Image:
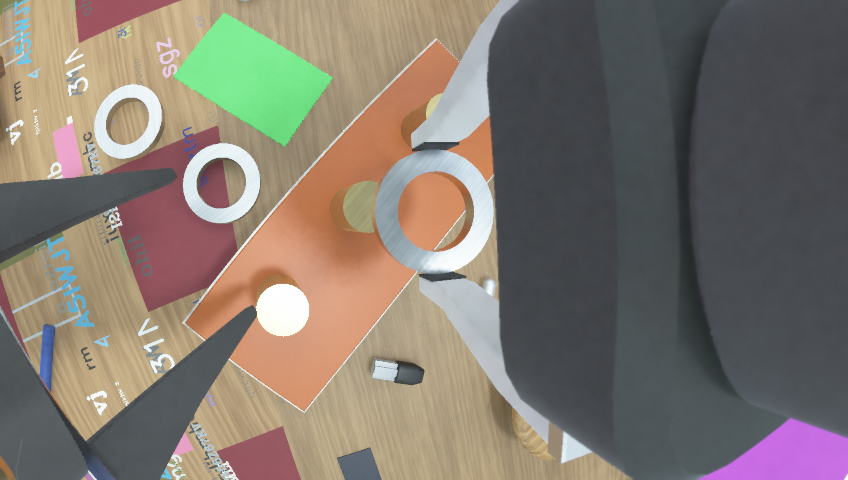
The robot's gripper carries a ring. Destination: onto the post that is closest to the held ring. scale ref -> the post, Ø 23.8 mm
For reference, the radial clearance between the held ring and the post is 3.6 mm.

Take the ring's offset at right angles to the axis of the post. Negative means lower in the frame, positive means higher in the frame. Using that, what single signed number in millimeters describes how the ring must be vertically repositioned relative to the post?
+4.5 mm

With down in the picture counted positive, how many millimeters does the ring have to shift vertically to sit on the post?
-4.5 mm

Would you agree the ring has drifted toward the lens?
No

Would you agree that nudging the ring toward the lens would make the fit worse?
No

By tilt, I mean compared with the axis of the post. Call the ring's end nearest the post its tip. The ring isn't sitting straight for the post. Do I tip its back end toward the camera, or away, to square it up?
Away
